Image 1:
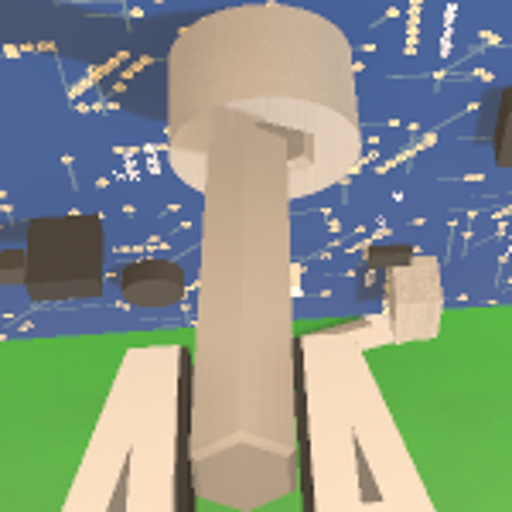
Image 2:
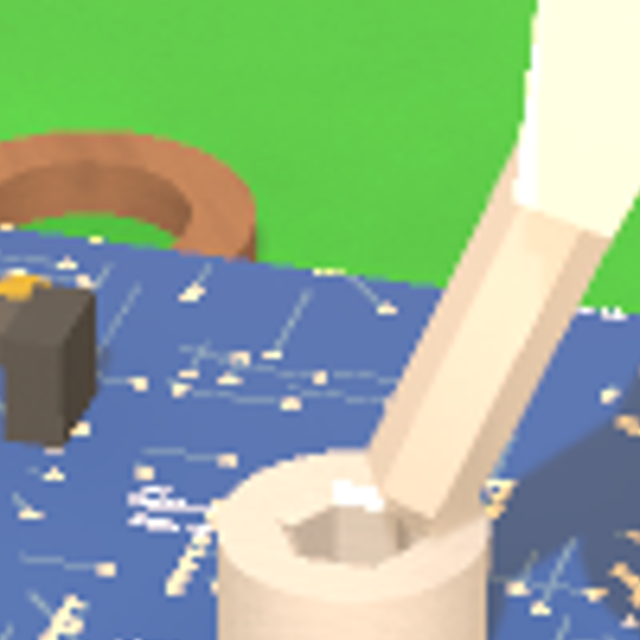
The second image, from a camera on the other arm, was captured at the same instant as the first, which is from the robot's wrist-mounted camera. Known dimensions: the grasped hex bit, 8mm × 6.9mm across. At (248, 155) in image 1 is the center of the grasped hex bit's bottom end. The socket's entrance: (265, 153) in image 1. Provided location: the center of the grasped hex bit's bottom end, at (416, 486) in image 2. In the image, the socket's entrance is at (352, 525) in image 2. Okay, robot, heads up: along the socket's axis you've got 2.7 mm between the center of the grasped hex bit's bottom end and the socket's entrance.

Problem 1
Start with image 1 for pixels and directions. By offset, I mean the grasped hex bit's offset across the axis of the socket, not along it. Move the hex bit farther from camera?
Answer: Yes
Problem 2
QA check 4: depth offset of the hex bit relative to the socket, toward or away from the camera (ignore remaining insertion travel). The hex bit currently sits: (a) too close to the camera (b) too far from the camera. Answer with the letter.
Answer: a
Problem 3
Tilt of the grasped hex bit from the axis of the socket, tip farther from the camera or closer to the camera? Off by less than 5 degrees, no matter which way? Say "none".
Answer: Farther
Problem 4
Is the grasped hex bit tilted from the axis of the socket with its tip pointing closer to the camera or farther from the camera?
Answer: Farther
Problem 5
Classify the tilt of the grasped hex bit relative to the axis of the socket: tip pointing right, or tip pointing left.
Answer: Right
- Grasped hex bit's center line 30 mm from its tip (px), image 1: (244, 405)
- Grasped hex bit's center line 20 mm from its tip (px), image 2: (537, 246)
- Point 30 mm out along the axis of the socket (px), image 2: (357, 115)
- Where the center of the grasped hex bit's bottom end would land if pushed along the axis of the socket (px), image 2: (415, 521)
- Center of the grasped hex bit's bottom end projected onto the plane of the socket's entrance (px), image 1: (247, 130)
